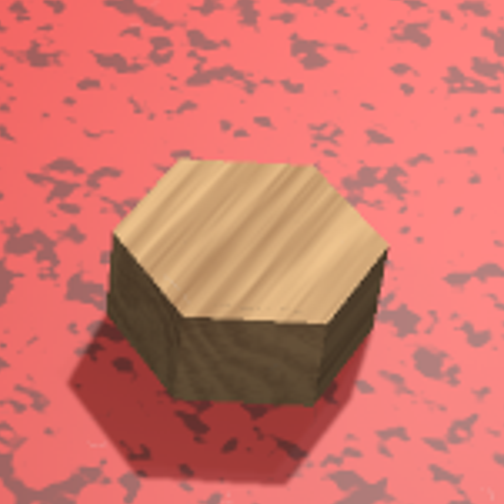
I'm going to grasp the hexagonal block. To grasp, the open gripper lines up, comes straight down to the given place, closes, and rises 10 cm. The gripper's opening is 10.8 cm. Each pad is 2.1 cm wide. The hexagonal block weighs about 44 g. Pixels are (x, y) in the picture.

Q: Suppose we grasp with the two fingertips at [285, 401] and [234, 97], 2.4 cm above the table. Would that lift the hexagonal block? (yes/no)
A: yes
